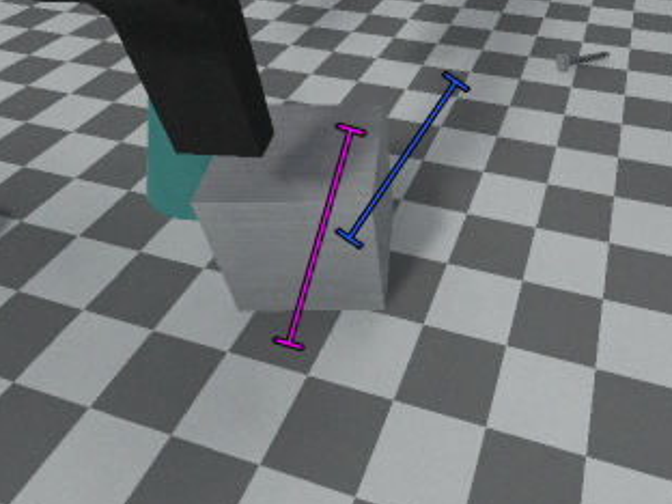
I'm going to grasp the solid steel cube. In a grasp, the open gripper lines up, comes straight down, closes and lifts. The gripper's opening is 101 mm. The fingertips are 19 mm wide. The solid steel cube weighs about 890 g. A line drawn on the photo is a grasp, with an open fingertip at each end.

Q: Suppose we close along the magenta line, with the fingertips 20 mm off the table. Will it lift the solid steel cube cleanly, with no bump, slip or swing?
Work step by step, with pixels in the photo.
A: Open fingertips: (288, 343) and (350, 129)
Way in: clear.
The fingers overlap it by 28 mm from their tips.
Width at the pads: 49 mm
Once gripped, the pads press on it head-on.
Weight: about 890 g
Center of mass: (311, 207), 4 mm horizontally from the middle of where it's gripped
The pads can hold that.
Answer: Yes
